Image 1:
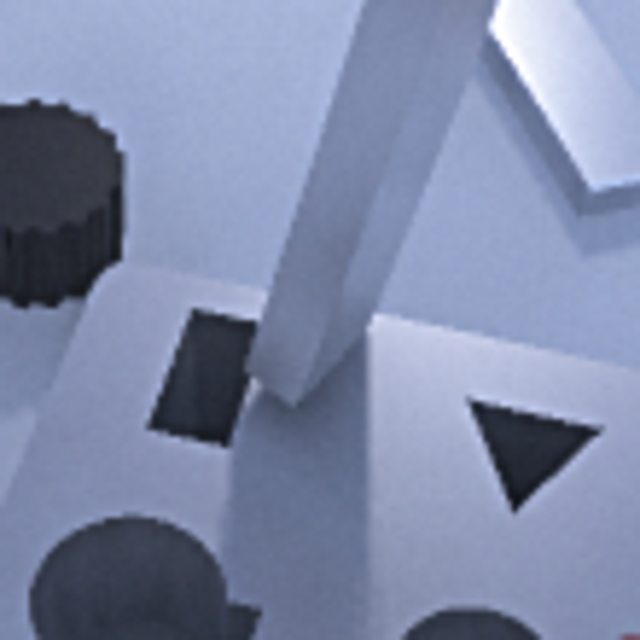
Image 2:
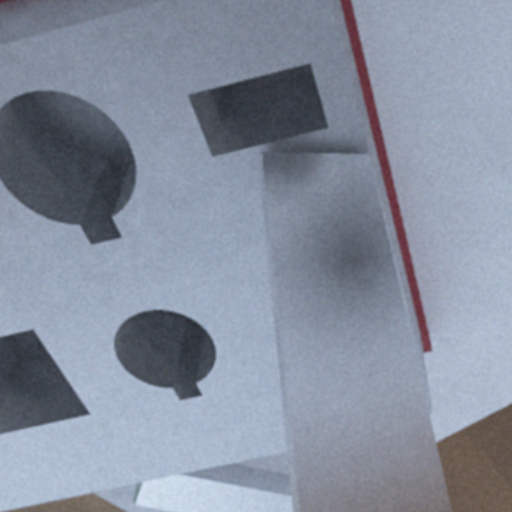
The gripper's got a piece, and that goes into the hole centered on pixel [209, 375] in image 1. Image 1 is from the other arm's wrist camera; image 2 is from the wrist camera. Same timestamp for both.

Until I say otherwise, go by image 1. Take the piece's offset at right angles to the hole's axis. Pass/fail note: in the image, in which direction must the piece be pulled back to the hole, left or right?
Left

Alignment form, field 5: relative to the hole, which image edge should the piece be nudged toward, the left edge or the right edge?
Left edge

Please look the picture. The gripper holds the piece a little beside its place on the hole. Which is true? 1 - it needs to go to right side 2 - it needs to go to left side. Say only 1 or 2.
2

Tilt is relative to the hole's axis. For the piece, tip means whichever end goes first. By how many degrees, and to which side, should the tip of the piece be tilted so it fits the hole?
11° to the right

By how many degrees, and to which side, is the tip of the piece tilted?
11° to the left

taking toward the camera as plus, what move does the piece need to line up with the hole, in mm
+3.4 mm

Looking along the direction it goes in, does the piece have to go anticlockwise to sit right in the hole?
Yes

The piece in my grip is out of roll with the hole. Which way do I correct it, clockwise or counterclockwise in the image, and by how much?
Counterclockwise, by 19°.
